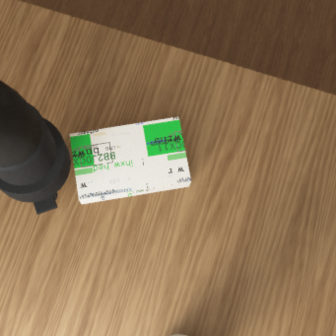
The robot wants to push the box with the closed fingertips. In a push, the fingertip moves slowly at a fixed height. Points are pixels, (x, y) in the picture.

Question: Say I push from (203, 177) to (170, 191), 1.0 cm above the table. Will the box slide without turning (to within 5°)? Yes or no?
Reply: No
